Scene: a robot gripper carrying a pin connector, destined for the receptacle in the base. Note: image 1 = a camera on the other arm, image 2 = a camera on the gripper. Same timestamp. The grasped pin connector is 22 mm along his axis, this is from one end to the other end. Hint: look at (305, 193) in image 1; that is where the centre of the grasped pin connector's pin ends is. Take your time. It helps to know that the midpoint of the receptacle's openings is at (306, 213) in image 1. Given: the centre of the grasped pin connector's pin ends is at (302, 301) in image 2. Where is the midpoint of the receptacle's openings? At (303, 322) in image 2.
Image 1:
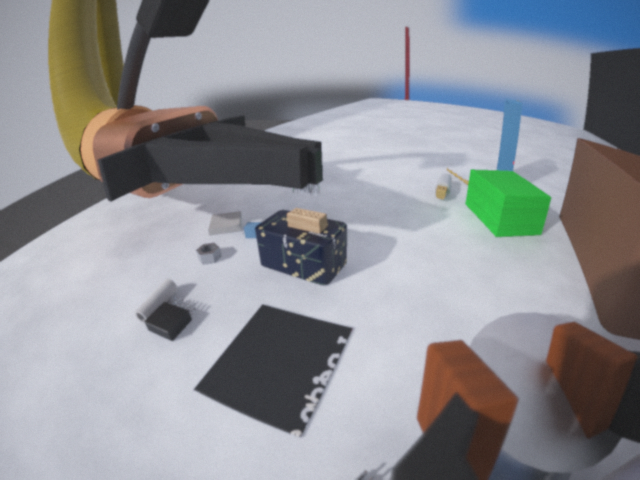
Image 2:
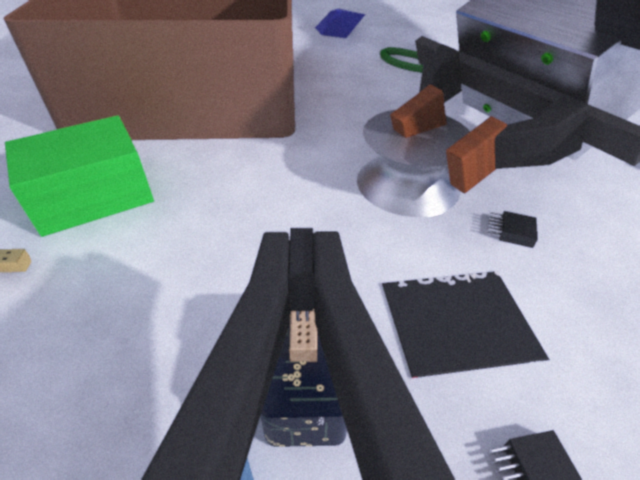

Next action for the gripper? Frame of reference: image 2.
It's lined up and straight, so push it straight in.
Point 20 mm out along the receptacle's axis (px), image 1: (304, 174)
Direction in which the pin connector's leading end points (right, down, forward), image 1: [0.04, 0.86, 0.50]
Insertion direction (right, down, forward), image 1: [0.04, 0.86, 0.50]
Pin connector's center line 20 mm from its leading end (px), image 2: (301, 253)
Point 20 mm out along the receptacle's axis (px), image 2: (302, 280)
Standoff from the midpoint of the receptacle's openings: 11 mm
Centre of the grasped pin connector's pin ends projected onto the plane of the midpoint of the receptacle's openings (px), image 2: (303, 322)
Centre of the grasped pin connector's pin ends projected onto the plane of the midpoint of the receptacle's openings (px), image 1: (306, 213)
